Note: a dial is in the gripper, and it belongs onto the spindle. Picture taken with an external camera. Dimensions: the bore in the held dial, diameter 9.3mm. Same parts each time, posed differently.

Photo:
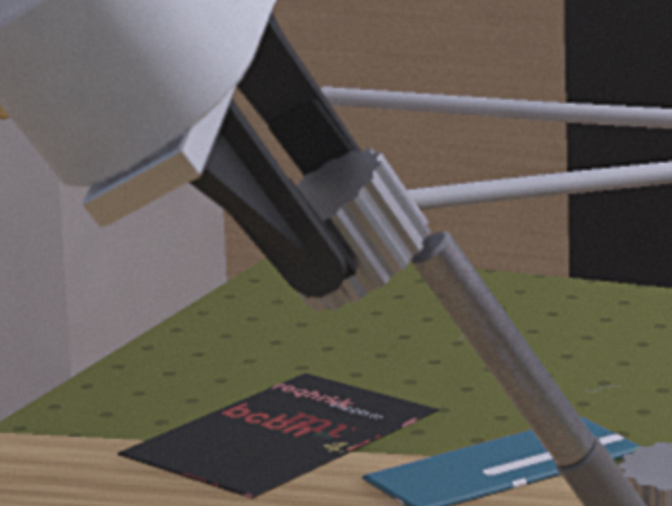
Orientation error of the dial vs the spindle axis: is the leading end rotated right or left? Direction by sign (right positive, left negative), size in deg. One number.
-1
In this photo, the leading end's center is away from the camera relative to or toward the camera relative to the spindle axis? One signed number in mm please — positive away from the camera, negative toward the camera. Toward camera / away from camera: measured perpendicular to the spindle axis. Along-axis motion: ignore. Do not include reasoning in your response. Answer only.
+4.5
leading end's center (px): [367, 263]
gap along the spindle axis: 2.4 mm

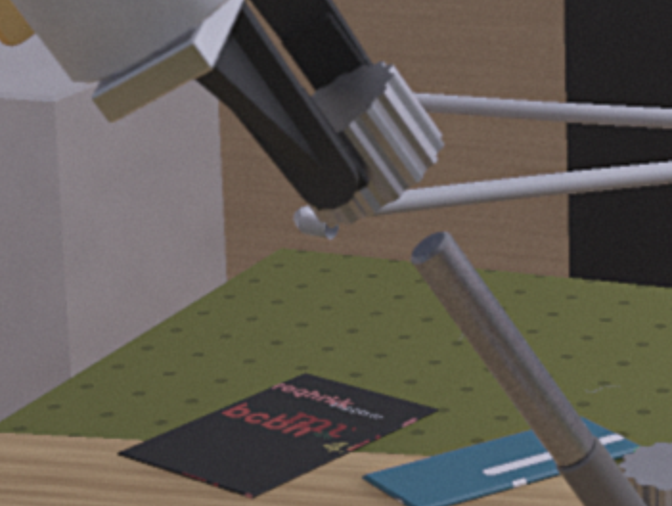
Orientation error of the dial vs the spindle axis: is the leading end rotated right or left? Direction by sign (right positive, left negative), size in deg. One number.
0
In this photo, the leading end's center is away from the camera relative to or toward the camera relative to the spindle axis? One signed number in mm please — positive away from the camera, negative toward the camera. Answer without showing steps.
0.0
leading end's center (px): [380, 178]
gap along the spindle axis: 16.3 mm

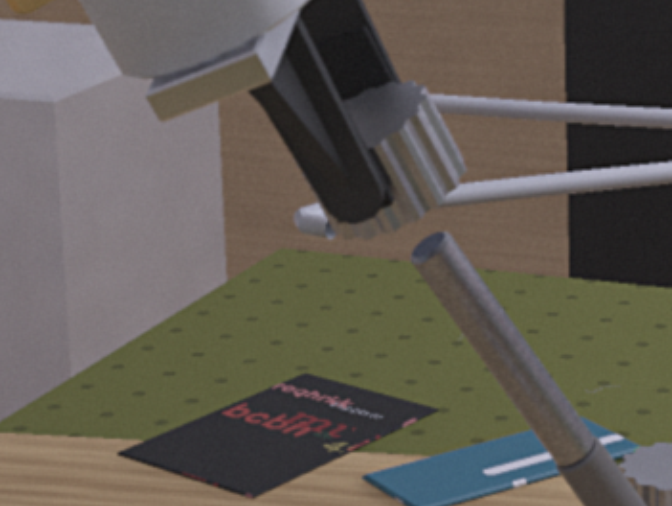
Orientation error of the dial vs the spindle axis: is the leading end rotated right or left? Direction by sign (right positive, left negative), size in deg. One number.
-6
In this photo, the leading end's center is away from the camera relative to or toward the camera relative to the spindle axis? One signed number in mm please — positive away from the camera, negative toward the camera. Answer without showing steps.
+2.0
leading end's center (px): [399, 195]
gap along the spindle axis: 10.6 mm

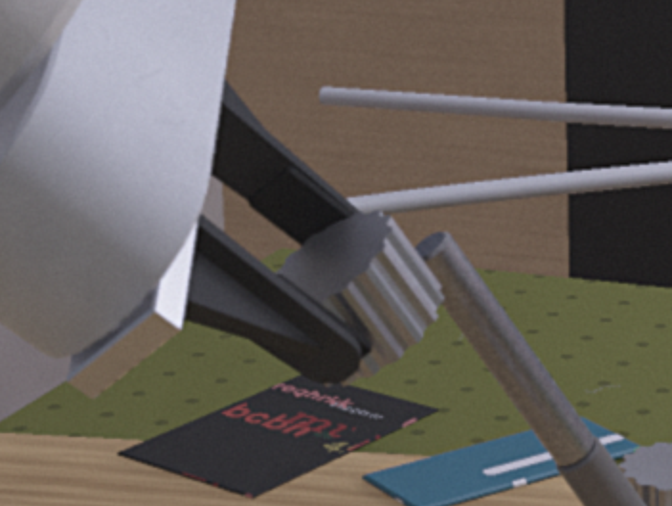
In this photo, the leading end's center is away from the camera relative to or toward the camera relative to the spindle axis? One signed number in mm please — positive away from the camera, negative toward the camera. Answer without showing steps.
-20.3
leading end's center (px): [378, 331]
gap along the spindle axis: 0.6 mm

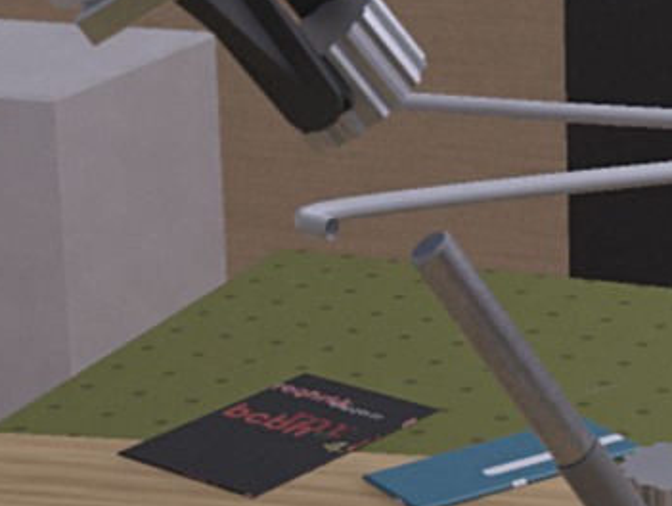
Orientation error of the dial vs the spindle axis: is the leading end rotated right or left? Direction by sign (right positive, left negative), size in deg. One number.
+3
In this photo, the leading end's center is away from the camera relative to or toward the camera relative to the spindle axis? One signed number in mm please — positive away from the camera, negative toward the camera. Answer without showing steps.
+9.4
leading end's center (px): [367, 102]
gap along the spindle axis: 26.9 mm

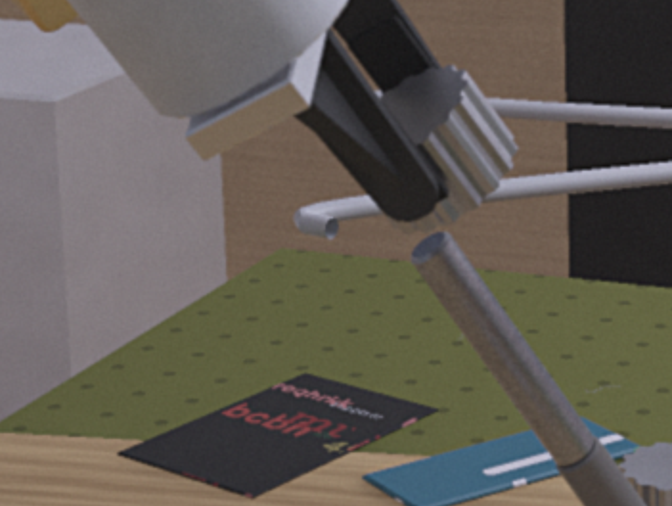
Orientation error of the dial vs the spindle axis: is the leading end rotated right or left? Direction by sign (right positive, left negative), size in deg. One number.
+2
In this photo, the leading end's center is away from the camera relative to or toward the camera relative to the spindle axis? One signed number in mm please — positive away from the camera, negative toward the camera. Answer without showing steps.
-4.3
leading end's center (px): [453, 182]
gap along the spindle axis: 9.0 mm

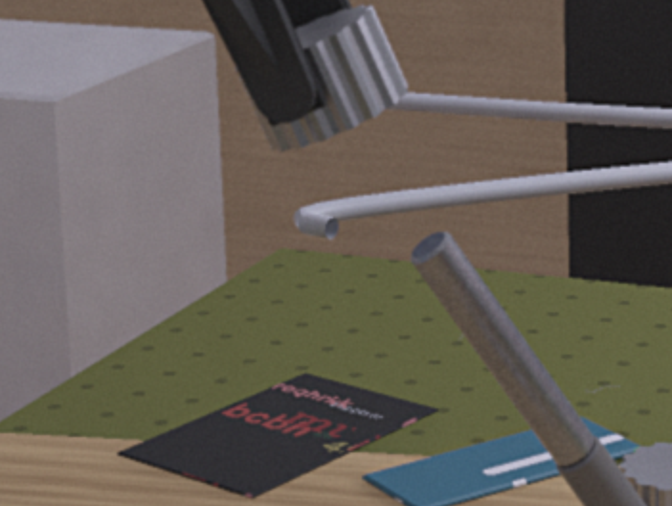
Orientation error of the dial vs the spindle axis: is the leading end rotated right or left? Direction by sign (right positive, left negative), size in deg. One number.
-11
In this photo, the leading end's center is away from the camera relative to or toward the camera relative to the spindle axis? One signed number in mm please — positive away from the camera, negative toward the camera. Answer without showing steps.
+2.8
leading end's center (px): [340, 118]
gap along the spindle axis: 29.6 mm

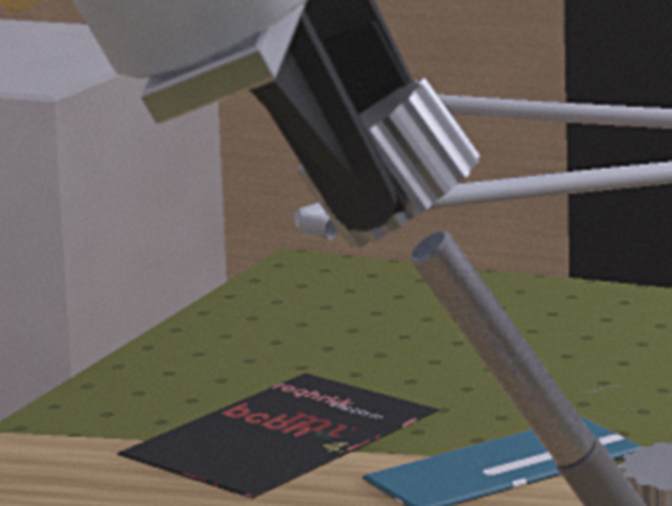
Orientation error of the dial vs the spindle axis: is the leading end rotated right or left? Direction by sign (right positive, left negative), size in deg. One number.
0
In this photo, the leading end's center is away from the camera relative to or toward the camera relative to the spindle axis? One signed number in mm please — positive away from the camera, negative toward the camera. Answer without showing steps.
-23.2
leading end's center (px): [415, 201]
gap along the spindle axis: 17.7 mm
